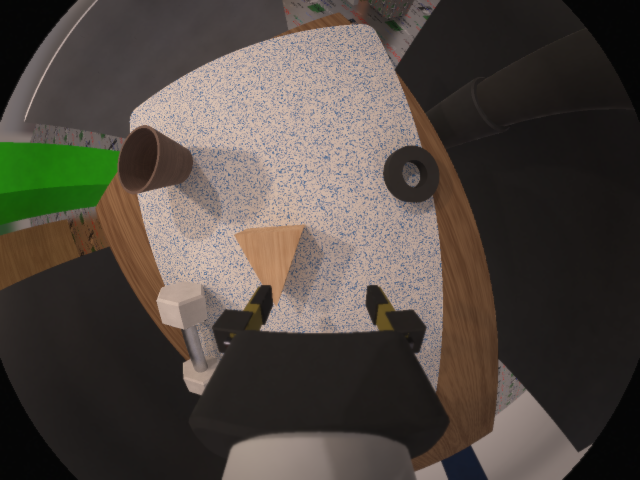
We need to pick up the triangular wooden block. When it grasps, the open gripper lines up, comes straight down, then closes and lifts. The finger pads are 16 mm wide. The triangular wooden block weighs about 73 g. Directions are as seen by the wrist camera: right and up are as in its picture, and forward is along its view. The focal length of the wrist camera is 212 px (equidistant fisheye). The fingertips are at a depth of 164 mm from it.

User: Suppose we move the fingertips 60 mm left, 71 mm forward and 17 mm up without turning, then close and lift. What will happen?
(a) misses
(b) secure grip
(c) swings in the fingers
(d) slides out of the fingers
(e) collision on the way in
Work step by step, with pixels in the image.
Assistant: Open fingertips: [236, 263] and [299, 265]
Their height above the table: 18 mm
Way in: clear.
The fingers overlap it by 24 mm from their tips.
Width at the pads: 40 mm
Once gripped, the pads press on it about 25° from head-on.
Weight: about 73 g
Center of mass: [274, 253], 14 mm horizontally from the middle of where it's gripped
The pads can hold that.
Answer: b

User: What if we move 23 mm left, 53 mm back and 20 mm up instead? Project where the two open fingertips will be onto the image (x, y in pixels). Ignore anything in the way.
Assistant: [215, 282] and [346, 285]

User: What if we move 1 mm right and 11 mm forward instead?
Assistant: [276, 292] and [364, 292]

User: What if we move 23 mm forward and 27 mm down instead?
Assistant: [279, 317] and [359, 317]

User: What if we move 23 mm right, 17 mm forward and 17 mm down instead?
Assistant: [303, 309] and [385, 307]
